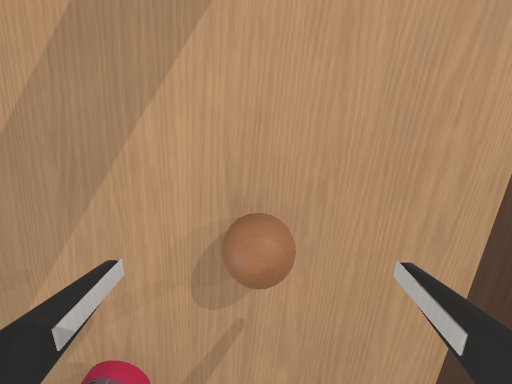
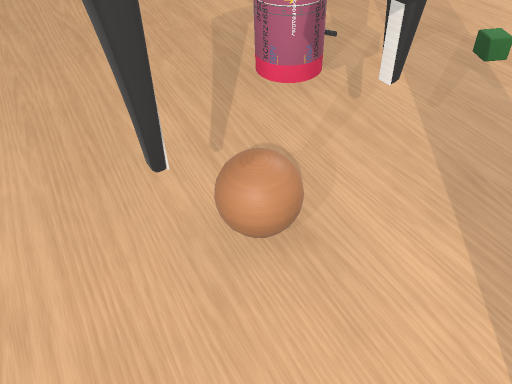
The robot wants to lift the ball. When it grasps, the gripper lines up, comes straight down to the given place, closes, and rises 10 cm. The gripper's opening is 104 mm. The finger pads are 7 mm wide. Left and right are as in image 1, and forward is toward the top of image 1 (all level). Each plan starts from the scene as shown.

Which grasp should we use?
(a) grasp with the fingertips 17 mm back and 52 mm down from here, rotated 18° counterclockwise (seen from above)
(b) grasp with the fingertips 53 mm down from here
(a)

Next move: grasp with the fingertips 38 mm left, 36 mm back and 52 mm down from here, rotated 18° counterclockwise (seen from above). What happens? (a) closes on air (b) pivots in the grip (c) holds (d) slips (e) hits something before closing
e

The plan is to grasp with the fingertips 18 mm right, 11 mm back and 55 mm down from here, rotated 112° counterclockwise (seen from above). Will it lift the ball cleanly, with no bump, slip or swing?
No.

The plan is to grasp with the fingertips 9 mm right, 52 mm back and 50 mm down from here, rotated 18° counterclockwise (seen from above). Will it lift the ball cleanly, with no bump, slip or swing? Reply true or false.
false

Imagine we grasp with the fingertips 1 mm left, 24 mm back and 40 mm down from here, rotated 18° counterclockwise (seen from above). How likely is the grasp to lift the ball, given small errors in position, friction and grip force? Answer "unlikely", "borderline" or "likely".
unlikely

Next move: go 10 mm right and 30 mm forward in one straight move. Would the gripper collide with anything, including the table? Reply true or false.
false
